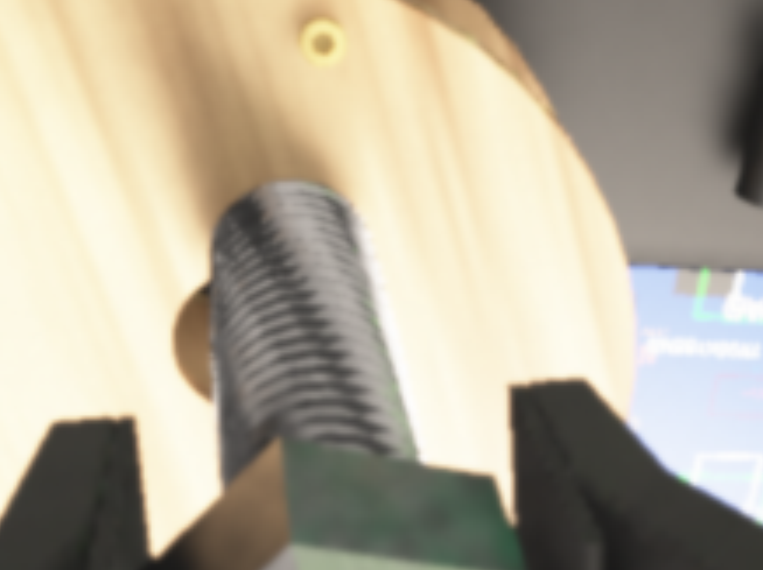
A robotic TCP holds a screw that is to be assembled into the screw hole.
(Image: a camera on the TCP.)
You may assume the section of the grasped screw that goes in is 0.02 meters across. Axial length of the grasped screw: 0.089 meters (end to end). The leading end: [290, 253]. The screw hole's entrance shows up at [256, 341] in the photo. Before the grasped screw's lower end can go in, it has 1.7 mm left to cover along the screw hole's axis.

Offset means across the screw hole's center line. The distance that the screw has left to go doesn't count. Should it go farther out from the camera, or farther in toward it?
Farther out from the camera, 12 mm.
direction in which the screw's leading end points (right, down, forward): [-0.18, -0.51, 0.84]
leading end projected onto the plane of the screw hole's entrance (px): [289, 247]
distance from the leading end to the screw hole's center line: 13 mm
